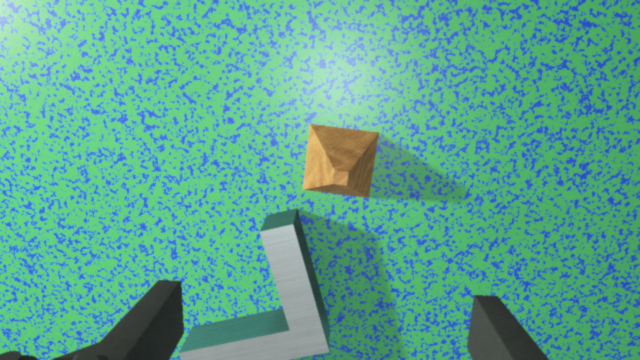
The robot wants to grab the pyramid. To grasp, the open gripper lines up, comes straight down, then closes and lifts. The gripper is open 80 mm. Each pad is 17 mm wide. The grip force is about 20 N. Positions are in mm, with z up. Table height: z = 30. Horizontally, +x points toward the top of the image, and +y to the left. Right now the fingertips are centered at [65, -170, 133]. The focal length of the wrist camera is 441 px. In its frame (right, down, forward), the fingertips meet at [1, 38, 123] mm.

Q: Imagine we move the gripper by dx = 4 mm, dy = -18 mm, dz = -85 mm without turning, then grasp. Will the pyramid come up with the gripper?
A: No

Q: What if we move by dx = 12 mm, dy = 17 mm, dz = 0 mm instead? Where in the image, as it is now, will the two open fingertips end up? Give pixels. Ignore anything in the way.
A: [117, 269] and [409, 283]

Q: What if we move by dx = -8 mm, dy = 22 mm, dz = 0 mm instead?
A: [110, 330] and [389, 344]

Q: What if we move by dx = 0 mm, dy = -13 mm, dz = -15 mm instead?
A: [240, 280] and [498, 293]

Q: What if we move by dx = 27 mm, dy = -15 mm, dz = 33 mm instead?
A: [189, 275] and [613, 295]
